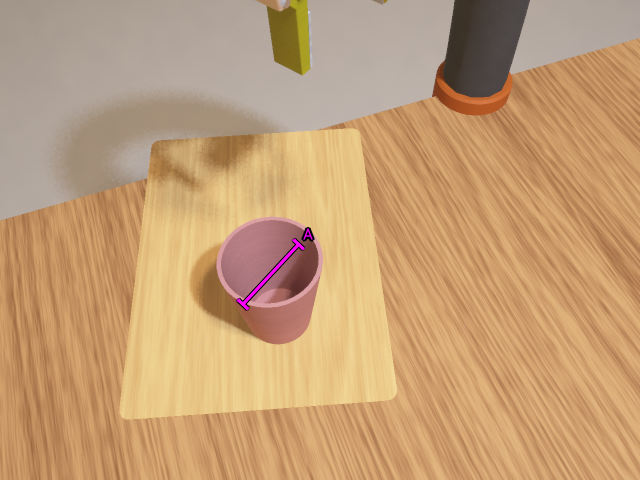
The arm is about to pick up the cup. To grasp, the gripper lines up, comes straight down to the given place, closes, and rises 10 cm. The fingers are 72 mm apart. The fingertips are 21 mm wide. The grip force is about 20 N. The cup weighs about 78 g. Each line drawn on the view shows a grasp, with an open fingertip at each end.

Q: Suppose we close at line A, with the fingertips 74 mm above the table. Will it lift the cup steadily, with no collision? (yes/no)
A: no
